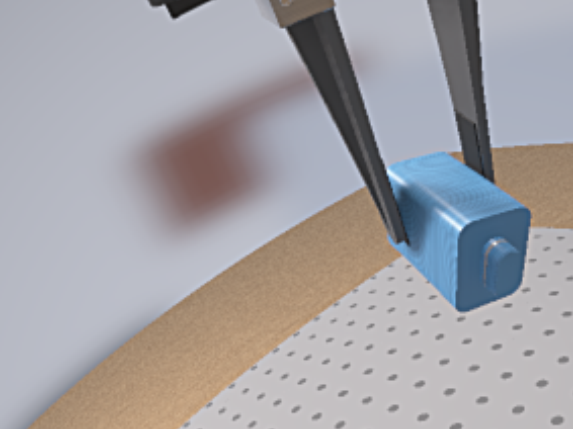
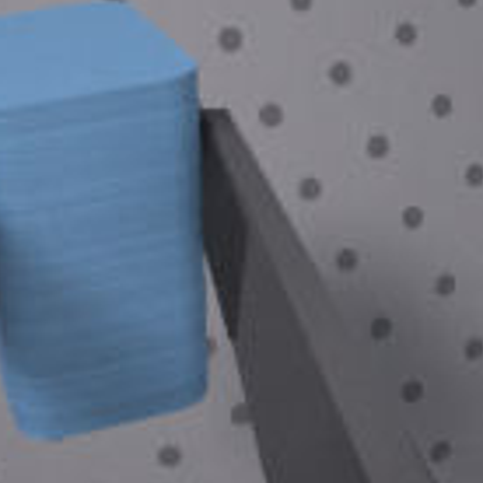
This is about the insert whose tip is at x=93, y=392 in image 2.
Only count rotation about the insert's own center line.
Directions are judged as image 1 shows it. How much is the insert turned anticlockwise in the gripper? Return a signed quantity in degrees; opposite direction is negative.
-13
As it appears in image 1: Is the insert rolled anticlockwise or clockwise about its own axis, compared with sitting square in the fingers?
Clockwise
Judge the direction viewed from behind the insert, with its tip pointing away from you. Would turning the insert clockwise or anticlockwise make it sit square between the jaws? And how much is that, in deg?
Clockwise, 13°
